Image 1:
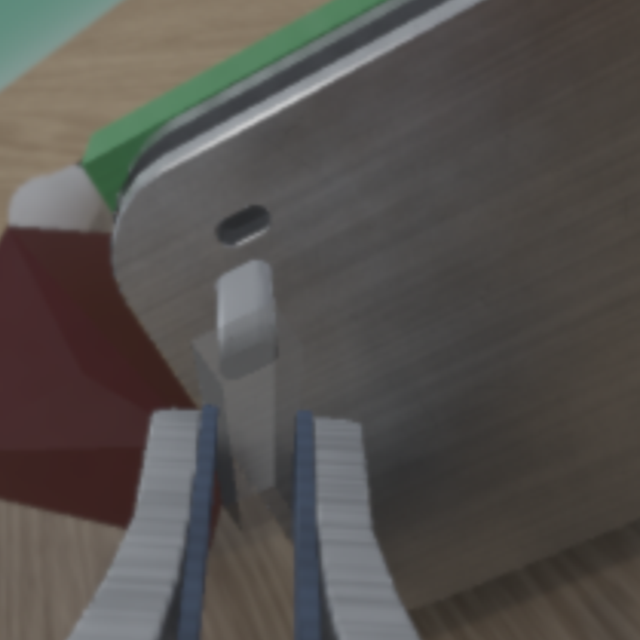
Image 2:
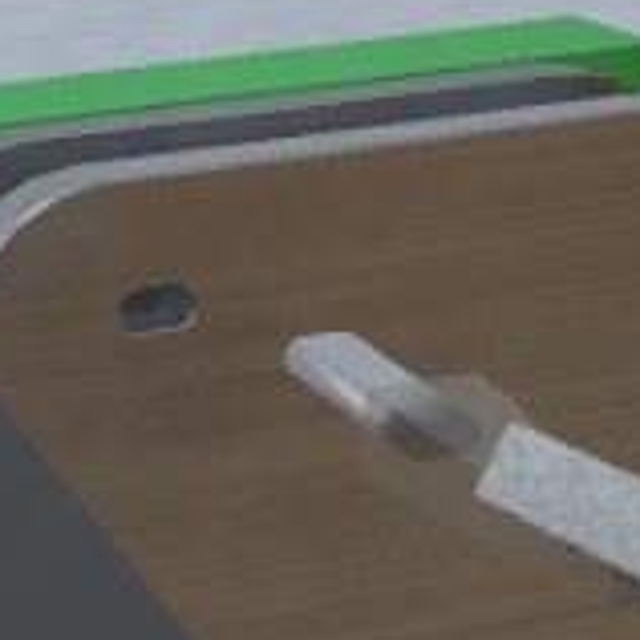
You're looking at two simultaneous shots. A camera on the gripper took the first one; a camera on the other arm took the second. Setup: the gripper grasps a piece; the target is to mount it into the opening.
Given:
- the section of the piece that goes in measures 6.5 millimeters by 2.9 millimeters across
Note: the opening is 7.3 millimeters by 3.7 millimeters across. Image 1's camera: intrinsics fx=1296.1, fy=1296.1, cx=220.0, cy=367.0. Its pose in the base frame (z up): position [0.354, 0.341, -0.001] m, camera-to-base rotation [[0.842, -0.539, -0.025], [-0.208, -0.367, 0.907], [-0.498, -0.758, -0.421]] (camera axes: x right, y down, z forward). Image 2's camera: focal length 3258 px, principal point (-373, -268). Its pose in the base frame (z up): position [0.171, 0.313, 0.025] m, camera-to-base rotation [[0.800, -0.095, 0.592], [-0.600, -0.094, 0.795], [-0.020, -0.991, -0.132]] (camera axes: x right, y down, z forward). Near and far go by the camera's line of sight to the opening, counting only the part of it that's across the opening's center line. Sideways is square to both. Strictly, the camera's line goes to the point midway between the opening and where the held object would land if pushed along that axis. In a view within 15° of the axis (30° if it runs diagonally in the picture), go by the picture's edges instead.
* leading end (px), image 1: (243, 277)
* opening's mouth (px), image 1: (242, 226)
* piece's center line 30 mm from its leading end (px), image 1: (254, 445)
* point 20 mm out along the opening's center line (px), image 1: (241, 297)
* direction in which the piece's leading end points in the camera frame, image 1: [-0.02, -0.58, 0.82]
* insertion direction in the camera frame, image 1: [0.03, -0.50, 0.87]
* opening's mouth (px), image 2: (158, 309)
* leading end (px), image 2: (319, 351)
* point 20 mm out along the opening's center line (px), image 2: (291, 381)
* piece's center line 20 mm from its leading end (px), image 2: (473, 460)
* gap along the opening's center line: 21.1 mm
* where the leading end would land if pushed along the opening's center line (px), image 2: (177, 276)
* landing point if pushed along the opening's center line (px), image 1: (245, 203)
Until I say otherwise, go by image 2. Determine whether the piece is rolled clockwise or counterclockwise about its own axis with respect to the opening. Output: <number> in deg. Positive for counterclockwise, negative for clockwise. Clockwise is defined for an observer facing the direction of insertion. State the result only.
-0.5
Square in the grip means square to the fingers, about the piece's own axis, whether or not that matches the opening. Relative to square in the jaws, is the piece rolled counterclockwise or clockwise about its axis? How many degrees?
counterclockwise, 31.5°
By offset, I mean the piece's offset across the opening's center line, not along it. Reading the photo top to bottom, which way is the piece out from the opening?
Toward the top
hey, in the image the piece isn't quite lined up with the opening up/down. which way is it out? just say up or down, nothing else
up
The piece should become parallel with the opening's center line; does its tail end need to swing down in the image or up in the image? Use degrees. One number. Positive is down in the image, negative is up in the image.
-5.3
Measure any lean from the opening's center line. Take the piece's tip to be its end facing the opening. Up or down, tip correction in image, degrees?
Down 5.3°
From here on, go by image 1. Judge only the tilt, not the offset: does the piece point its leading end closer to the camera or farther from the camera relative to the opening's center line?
closer
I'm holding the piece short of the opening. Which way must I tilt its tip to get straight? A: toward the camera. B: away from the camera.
B
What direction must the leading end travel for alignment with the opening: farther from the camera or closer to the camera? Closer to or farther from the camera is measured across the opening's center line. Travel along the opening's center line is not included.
farther
